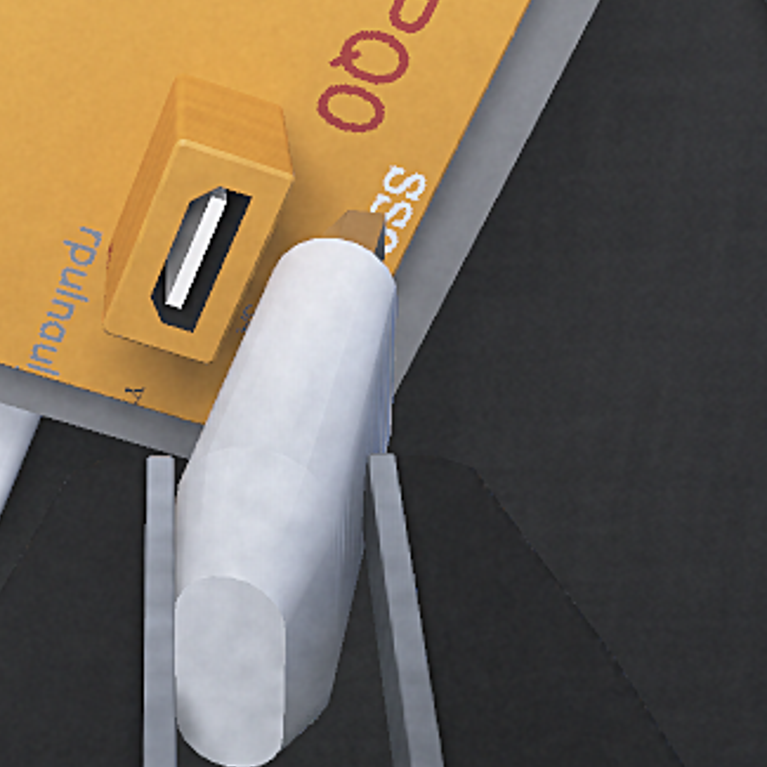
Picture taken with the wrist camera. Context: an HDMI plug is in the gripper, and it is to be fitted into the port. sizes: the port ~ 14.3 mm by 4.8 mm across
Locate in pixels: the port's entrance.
(196, 258)
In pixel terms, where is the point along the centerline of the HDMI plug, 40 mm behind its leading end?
(230, 669)
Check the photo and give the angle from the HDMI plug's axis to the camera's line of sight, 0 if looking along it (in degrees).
29°
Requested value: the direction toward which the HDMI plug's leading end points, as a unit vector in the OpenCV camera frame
[0.27, -0.37, 0.89]
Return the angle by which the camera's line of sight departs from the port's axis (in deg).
30°
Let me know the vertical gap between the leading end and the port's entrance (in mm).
16.0 mm
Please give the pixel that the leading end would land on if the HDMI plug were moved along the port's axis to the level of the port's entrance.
(330, 195)
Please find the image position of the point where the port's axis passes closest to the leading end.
(199, 363)
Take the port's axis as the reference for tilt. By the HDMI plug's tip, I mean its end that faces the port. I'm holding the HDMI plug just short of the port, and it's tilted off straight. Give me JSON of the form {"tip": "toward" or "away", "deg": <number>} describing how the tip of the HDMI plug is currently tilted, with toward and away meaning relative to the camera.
{"tip": "away", "deg": 5}
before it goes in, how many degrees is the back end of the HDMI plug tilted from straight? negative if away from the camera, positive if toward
+5°
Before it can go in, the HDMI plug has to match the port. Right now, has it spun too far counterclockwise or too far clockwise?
counterclockwise
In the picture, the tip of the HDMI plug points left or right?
right
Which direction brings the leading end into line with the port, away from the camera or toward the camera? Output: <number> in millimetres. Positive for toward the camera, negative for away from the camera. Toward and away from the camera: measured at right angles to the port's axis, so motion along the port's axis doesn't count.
-4.5
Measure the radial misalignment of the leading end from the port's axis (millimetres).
12.7 mm
